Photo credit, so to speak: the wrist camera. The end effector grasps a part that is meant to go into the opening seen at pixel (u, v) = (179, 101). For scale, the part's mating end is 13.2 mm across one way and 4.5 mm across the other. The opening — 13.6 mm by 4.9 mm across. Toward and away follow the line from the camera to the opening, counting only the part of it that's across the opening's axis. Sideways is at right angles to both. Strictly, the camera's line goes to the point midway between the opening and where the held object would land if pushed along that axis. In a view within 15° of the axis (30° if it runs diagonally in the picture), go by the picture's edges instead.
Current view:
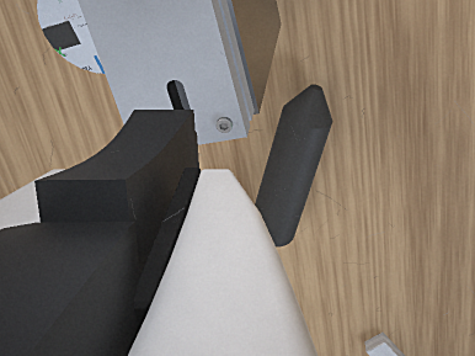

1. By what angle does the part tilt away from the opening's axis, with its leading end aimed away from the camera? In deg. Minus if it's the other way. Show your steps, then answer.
If it were straight, the part would be seen about 36° from end-on
It's seen about 29° from end-on
Its rear end leans 36 - 29 = 7° toward the camera, so its leading end points away from the camera
=> 7

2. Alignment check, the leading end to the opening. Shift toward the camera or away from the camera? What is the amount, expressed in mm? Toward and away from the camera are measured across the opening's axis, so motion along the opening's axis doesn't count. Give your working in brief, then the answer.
Leading end at [187, 156], opening at [179, 101]
Gap along the axis ≈ 42.9 mm
Pushed straight in, it lands at [227, 73]
Its miss has a component of 47.0 px toward the camera
Scale that way ≈ 3.15 px/mm
Offset = 47.0 / 3.15 = 14.9 mm
=> away, 14.9 mm

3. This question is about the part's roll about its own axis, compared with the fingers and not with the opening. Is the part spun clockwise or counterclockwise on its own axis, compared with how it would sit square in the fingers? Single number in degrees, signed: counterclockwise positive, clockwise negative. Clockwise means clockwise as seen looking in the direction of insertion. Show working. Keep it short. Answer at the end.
Across its leading end, its midline runs from [176, 156] to [198, 156]
Square in the fingers, that would run from [176, 156] to [198, 156]
So it's rolled about 0°
=> 0

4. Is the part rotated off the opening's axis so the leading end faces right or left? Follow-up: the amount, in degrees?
right, 6°

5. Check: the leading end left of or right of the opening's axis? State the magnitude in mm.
right, 7.7 mm

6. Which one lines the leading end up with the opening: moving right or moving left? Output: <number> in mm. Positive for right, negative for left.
-7.7

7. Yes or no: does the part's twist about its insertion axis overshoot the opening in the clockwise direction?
Yes
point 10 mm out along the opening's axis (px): [169, 117]
